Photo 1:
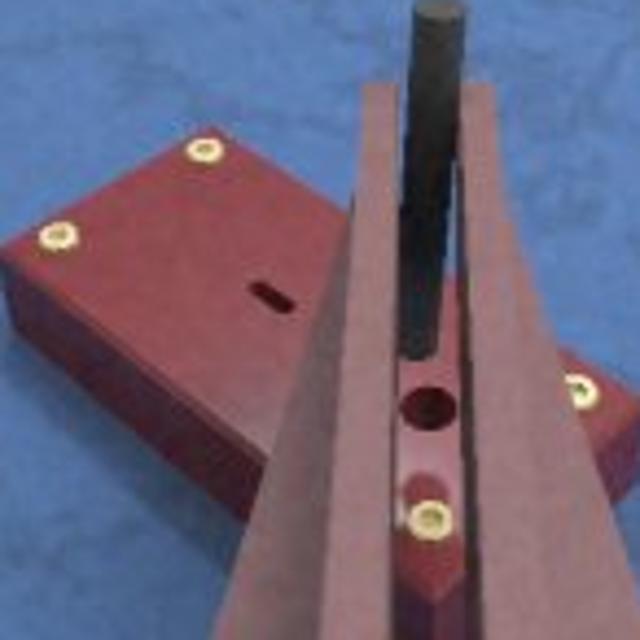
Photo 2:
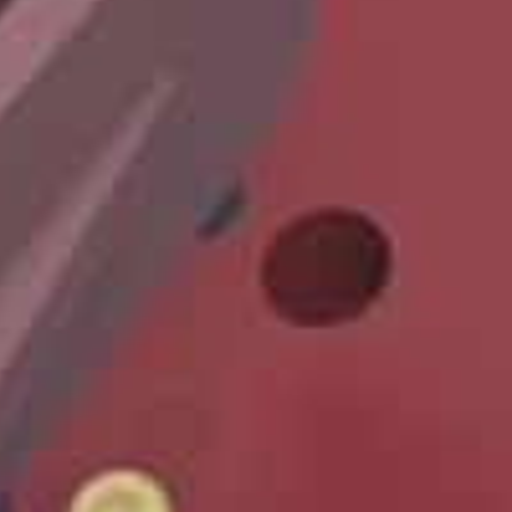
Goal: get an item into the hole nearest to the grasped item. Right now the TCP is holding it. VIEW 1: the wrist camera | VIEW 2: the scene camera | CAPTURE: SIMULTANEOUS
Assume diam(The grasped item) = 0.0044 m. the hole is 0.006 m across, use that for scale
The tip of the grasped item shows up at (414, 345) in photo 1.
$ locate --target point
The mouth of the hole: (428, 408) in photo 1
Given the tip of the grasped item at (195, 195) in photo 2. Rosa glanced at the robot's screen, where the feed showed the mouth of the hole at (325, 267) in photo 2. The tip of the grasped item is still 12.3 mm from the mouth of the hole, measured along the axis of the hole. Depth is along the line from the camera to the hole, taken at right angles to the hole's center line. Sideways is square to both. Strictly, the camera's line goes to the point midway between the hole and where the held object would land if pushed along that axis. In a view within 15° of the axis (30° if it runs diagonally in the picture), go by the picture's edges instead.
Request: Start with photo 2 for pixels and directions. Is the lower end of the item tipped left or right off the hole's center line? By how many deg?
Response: Can't tell exactly from this view: probably between 21 deg left and 7 deg right. I'd look again from closer, or from another side.
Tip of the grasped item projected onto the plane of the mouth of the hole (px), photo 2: (260, 303)
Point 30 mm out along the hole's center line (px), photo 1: (430, 181)
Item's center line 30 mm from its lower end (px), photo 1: (435, 74)
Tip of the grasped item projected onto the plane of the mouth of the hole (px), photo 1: (414, 430)
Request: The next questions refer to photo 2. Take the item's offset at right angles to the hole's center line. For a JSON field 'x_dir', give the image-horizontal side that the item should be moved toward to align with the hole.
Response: right
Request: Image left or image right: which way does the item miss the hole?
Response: Image left
